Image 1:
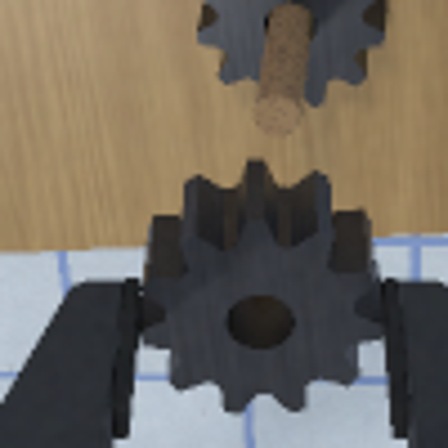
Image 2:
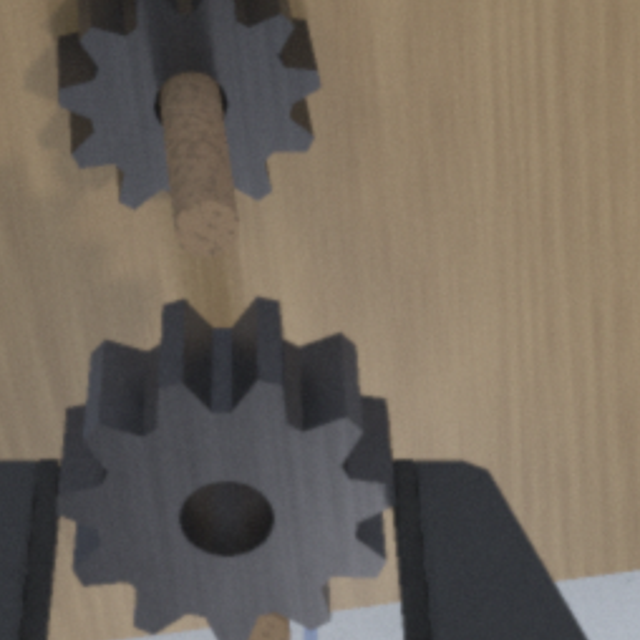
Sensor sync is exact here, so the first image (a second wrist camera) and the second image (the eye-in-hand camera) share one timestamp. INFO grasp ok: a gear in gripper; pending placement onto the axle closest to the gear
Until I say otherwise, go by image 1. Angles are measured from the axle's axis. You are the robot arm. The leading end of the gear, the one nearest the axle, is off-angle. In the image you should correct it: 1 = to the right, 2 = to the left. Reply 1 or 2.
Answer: 1
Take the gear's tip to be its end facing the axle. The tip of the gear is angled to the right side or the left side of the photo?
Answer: It is angled to the left side.
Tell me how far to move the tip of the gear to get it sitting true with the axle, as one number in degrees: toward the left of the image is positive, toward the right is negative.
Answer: -4°
